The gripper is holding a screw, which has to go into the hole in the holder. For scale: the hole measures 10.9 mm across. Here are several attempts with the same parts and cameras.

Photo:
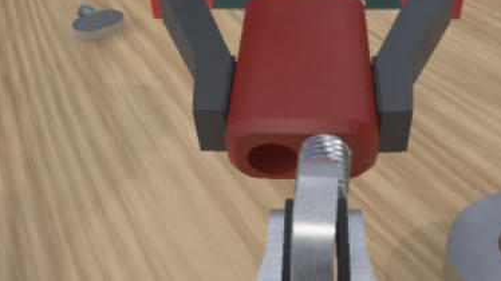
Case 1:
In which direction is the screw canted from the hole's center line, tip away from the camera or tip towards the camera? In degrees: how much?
10 deg away
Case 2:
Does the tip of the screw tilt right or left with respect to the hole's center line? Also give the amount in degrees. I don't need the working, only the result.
4 deg right
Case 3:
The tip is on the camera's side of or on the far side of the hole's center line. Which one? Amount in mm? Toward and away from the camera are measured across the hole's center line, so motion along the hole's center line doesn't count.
7 mm to the camera's side
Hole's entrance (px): (273, 159)
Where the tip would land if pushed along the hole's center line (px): (325, 138)

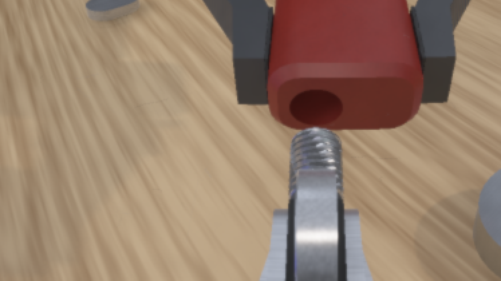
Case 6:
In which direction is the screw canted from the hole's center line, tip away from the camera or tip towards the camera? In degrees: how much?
0 deg
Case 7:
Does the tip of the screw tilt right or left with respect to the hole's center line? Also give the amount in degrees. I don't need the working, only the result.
0 deg
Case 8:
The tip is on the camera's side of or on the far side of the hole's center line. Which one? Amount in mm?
0 mm
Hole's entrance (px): (316, 108)
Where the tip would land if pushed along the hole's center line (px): (316, 108)

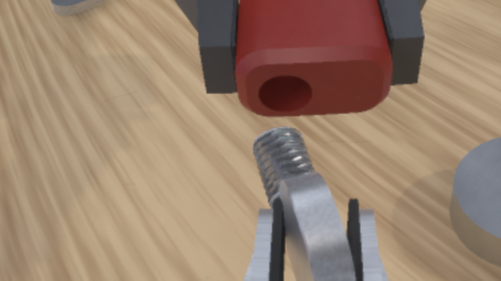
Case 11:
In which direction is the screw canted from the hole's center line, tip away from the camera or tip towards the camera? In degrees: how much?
5 deg towards
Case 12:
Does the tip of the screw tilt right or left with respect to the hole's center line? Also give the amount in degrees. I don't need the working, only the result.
13 deg left
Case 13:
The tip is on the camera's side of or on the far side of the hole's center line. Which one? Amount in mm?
1 mm to the far side
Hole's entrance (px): (285, 94)
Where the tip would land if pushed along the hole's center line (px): (275, 98)
